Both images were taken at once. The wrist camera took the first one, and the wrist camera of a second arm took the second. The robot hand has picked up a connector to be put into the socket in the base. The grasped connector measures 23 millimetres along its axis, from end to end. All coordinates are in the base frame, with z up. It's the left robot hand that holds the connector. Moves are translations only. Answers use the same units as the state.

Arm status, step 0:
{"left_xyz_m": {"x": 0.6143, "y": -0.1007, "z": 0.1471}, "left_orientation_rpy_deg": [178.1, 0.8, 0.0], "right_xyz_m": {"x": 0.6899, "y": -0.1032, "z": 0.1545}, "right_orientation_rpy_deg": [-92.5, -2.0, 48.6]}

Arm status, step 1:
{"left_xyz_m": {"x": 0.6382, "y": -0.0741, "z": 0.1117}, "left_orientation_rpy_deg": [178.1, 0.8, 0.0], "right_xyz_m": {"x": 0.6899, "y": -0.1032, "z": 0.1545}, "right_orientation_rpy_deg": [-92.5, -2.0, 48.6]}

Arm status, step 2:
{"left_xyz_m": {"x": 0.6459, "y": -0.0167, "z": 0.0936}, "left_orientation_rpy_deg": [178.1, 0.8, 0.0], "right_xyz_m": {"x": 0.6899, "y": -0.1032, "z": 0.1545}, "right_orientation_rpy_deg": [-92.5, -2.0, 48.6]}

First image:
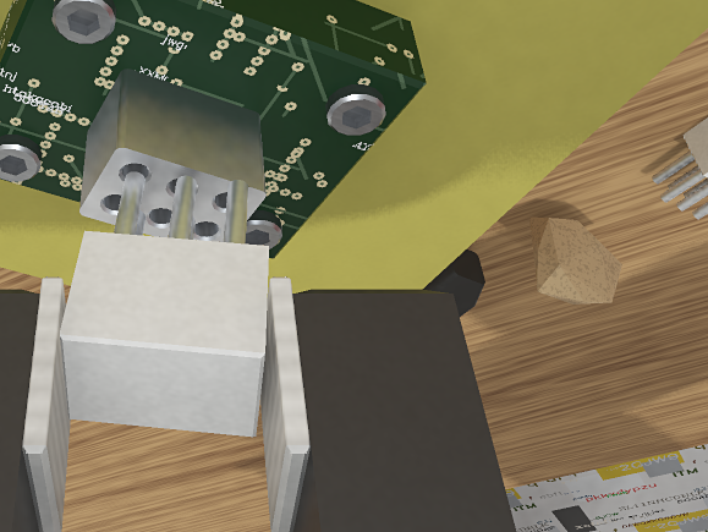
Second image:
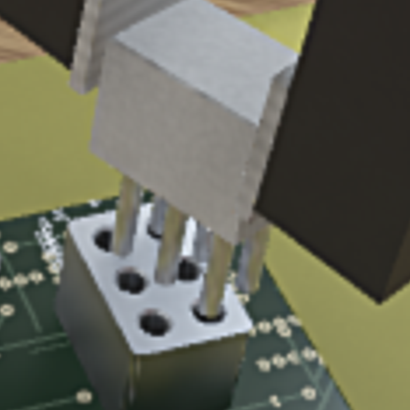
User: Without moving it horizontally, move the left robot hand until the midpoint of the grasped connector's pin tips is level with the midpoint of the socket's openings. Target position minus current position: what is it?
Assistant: {"x": 0.0000, "y": 0.0000, "z": -0.0011}
